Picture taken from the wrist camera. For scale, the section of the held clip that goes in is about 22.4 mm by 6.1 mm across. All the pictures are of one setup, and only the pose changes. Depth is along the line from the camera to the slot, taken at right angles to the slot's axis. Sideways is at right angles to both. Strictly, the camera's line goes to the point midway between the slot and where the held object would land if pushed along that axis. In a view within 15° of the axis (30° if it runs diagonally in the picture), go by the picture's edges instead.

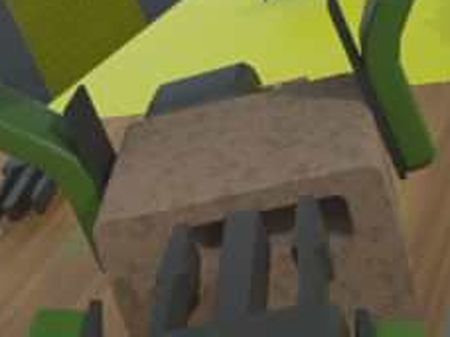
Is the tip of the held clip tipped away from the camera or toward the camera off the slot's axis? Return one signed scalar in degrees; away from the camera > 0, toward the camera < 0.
0
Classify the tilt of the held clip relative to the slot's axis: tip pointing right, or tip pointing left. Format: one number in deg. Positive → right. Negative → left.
2
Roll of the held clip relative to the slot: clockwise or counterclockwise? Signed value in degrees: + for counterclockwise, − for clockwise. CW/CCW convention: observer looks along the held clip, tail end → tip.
2
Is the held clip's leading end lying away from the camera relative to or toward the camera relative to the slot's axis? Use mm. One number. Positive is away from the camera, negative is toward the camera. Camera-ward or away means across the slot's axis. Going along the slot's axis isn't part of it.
-5.6
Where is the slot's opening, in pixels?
(271, 232)

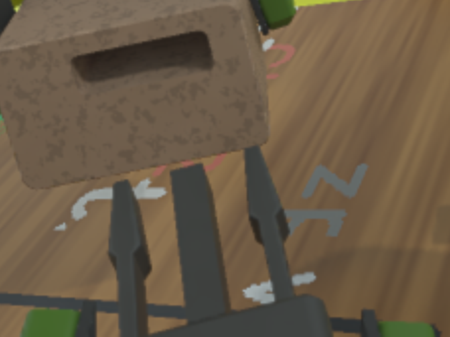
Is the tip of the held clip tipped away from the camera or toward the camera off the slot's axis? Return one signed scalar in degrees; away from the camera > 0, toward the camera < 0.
-15
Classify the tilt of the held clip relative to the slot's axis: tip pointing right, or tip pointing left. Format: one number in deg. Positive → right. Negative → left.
-12
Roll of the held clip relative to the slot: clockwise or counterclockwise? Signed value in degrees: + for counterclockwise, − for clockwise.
1
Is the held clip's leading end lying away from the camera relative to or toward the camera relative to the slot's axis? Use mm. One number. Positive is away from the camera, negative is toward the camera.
0.5
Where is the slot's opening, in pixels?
(141, 63)

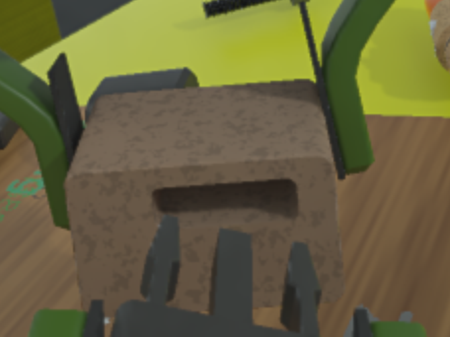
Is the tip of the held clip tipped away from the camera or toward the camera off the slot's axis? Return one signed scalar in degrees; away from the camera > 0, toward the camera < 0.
5
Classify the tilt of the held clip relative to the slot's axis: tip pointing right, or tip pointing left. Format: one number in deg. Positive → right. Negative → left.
0
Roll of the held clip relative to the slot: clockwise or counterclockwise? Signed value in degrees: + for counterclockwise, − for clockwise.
-16
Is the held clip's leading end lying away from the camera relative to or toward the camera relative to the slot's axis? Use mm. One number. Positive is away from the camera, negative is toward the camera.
-6.8
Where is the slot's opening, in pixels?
(225, 204)

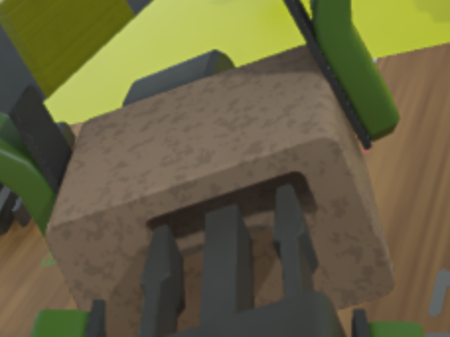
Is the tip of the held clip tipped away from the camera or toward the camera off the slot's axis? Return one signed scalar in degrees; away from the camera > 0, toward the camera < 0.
0
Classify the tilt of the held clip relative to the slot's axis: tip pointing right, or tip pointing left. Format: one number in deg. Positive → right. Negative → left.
0
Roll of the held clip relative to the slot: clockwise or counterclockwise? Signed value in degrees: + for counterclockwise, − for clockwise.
0
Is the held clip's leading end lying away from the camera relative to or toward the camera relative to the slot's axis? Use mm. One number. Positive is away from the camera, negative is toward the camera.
-0.3
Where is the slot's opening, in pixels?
(230, 217)

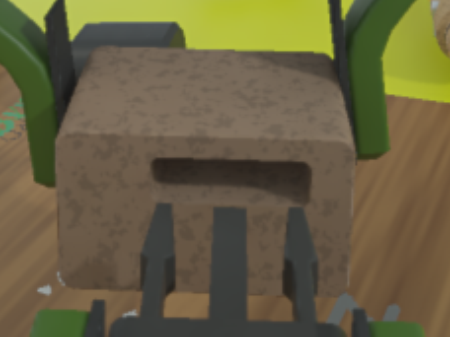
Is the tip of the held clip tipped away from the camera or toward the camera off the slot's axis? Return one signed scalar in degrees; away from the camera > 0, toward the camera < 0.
0
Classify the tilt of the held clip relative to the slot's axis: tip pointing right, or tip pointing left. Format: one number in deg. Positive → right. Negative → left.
0
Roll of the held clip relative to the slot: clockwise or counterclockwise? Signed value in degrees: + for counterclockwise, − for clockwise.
0
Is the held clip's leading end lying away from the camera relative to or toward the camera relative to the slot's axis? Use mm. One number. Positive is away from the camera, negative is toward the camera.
0.0
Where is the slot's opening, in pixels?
(230, 182)

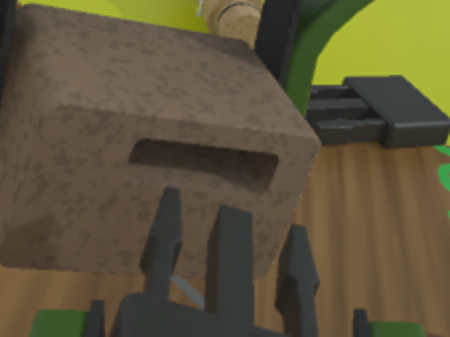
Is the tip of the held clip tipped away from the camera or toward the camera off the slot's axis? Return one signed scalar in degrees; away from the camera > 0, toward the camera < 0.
14
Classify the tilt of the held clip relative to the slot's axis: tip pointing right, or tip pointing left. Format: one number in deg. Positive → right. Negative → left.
17
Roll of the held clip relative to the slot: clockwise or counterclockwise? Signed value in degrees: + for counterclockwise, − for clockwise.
2
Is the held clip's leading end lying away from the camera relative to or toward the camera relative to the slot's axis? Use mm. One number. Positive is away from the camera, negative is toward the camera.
1.9
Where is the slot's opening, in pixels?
(203, 168)

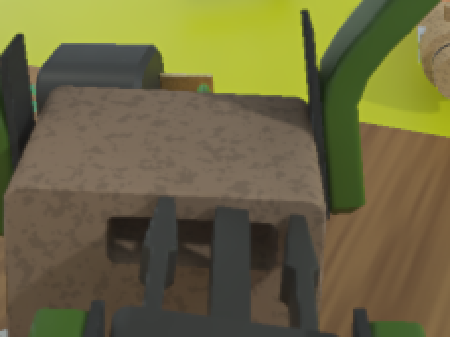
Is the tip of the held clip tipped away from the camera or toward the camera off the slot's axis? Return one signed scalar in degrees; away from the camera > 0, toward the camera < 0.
0
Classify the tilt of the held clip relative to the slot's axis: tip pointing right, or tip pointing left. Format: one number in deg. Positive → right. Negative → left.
0
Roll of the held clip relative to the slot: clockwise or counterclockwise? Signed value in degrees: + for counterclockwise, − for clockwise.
-6
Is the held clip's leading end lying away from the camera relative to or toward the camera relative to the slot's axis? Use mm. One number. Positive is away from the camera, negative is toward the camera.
-3.3
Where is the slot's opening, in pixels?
(191, 243)
